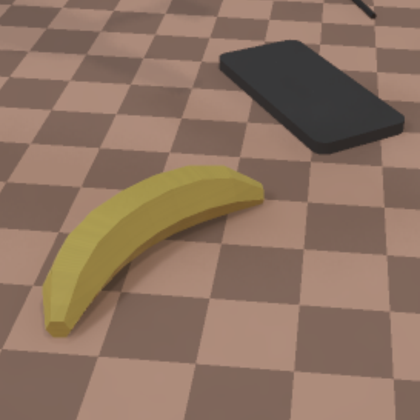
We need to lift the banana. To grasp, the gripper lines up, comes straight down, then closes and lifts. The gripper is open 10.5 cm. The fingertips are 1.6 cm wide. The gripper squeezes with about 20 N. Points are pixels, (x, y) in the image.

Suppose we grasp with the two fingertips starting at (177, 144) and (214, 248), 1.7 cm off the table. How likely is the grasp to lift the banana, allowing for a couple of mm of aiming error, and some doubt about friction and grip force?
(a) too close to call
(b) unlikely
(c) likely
a
